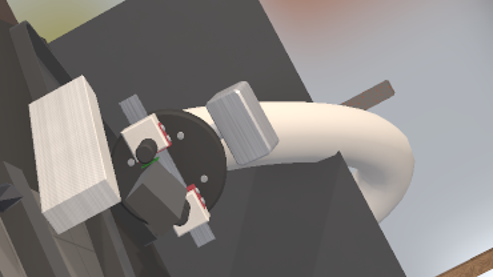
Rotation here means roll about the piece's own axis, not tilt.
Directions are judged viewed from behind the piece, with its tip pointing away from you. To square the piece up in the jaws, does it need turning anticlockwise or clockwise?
Anticlockwise
